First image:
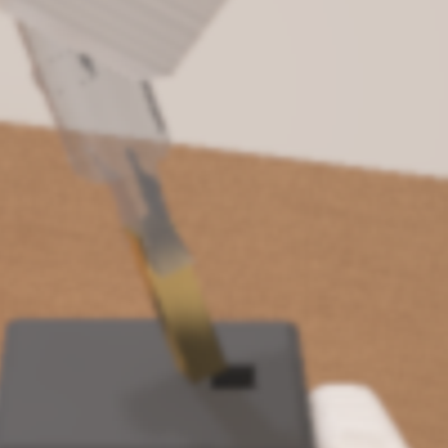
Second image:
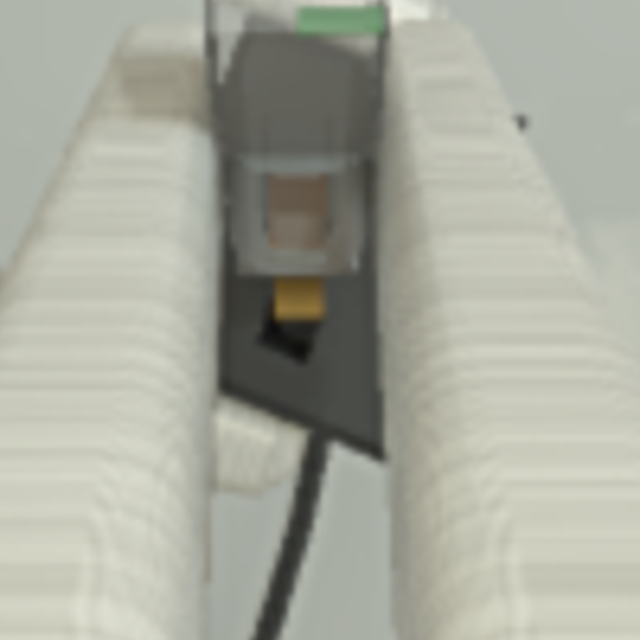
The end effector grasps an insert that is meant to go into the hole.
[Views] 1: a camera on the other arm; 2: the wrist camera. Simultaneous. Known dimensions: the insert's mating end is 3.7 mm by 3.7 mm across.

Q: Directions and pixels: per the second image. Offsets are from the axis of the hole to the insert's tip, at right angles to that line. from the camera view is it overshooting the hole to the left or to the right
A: to the right
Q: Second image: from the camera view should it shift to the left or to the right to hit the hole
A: to the left
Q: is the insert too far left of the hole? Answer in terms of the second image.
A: no
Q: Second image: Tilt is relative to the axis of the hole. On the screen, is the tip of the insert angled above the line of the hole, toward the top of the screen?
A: No
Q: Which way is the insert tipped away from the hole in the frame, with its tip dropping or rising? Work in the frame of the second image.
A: dropping
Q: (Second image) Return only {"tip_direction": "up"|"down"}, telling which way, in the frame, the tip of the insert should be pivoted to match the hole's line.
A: {"tip_direction": "up"}
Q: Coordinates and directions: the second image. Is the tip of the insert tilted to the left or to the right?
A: The tip is tilted to the left.
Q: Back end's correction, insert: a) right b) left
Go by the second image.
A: b
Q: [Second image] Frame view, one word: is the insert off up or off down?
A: up
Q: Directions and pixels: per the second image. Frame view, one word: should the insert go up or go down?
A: down
